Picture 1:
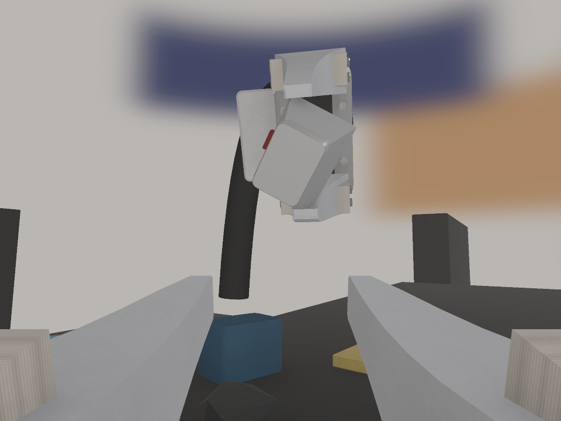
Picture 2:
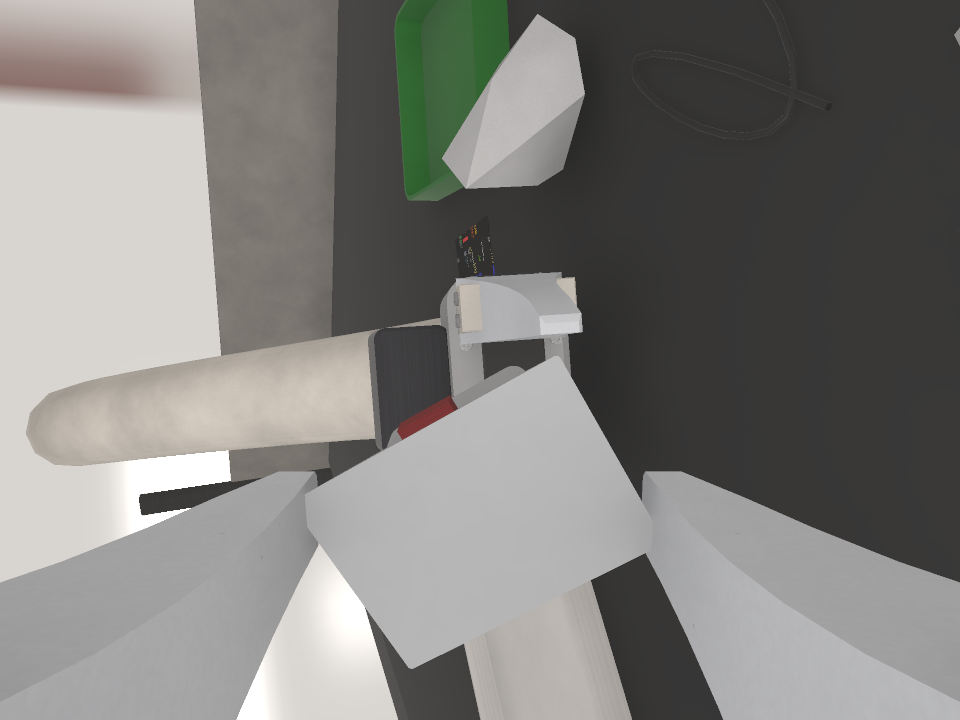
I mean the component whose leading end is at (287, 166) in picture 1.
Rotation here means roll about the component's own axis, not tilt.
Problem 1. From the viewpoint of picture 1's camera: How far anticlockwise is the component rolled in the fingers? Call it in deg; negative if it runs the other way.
-30
